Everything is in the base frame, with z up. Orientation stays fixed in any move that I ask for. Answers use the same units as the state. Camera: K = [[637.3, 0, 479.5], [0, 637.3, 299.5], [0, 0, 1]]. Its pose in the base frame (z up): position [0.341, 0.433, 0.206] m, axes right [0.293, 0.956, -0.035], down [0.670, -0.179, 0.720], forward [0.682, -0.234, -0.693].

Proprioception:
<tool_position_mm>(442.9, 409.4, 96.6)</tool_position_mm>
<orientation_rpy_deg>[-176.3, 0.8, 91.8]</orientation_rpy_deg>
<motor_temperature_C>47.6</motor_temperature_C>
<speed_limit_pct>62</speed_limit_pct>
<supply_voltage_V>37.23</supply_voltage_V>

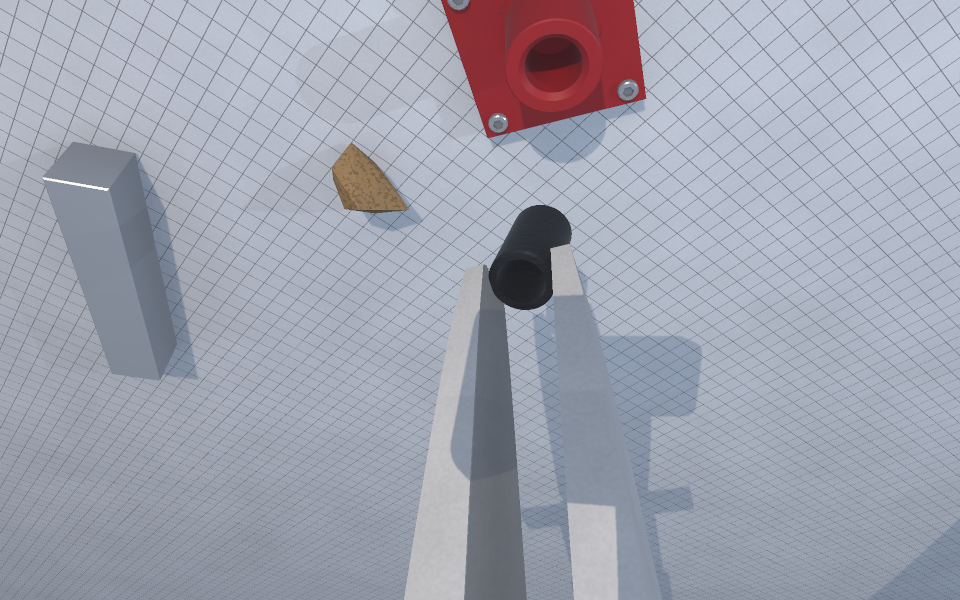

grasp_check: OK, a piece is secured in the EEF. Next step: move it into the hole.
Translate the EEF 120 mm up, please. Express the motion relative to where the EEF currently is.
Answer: (0.0, 0.0, 120.0)

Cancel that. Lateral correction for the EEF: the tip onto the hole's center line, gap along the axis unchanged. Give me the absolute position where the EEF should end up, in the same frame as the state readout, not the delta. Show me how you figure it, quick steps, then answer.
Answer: Now at (442.9, 409.4, 96.6)
Move by (-24.5, 10.2, 0.0)
x: 442.9 - 24.5 = 418.4
y: 409.4 + 10.2 = 419.6
z: 96.6 + 0.0 = 96.6
=> (418.4, 419.6, 96.6)
